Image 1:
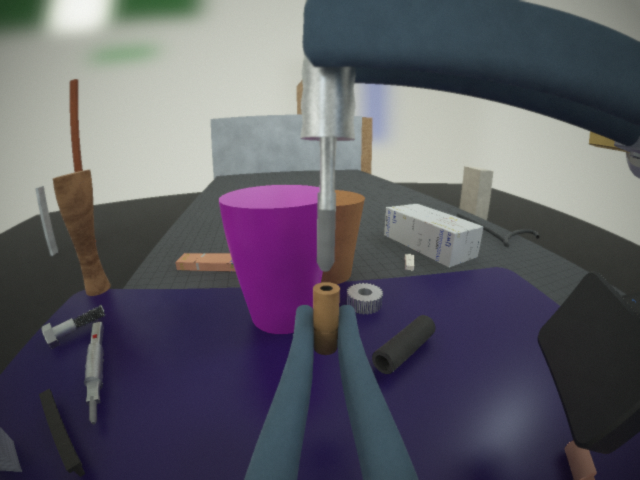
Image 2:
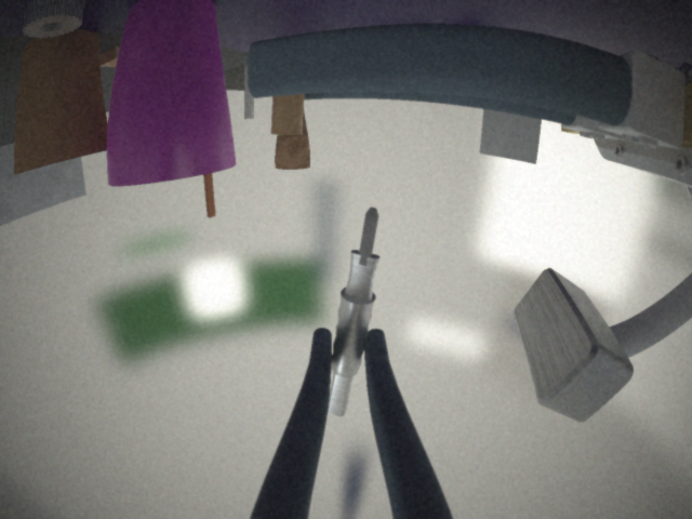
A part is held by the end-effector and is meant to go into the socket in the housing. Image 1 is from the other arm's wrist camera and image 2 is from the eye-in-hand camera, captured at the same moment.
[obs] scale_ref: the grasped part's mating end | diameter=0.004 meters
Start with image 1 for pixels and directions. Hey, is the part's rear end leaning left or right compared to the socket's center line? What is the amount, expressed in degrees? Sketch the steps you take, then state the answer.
Tip at (325, 269)
30 mm back along its center line: (327, 136)
If it were straight, that would be at (326, 135)
The difference has a component of 1.7 px right
At about 4.76 px/mm, that's 1.7 / 4.76 = 0.4 mm
Its rear end leans asin(0.4 / 30) = 1° that way, so its tip points left
Answer: Right, 1 degree
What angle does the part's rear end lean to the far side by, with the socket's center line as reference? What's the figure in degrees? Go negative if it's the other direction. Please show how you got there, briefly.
If it were straight, the part would be seen about 66° from end-on
It's seen about 69° from end-on
Its rear end leans 69 - 66 = 3° to the far side, so its tip points to the near side
Answer: 3
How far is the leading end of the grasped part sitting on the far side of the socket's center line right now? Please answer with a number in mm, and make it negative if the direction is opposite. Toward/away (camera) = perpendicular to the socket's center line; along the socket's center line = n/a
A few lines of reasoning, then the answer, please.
Image 1: tip at (325, 269), socket at (326, 288)
Image 2: tip at (373, 208), socket at (286, 134)
Let g be the gap along the axis, d the offset away from image 1's camera, and s the offset to the right in image 1
s ≈ -0.4 mm
In image 1 it looks 4.3 mm out along the axis: 0.89 g + 0.46 d = 4.3
In image 2 it looks 25.5 mm across the axis (right is positive): -0.91 d - 0.42 s = 25.5
Solving: g = 19.2 mm, d = -27.8 mm
Answer: -27.8
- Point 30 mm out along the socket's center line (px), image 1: (327, 202)
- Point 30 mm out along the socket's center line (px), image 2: (283, 228)
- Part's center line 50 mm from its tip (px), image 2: (349, 342)
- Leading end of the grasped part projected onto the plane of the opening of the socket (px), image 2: (380, 141)
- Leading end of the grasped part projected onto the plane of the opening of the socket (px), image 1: (324, 336)
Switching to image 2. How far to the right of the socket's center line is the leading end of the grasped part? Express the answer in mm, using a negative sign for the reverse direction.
26.9
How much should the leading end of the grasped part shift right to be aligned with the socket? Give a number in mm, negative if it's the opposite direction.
-26.9
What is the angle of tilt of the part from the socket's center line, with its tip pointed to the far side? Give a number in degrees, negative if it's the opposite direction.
0
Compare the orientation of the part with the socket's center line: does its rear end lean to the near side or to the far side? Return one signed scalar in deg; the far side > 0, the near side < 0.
0
